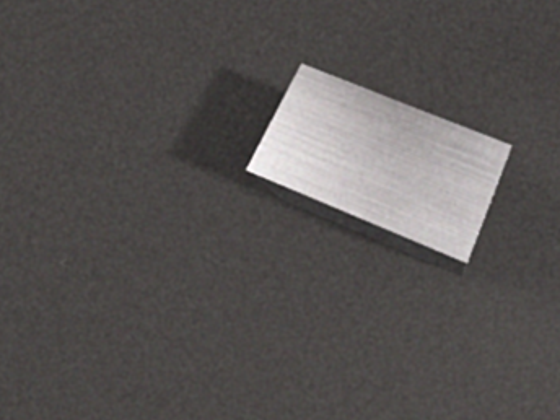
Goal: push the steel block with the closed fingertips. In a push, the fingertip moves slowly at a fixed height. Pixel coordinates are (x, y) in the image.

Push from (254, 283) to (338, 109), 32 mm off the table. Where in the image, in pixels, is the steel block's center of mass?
(386, 175)

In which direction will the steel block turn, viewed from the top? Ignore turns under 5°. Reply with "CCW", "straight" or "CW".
CW
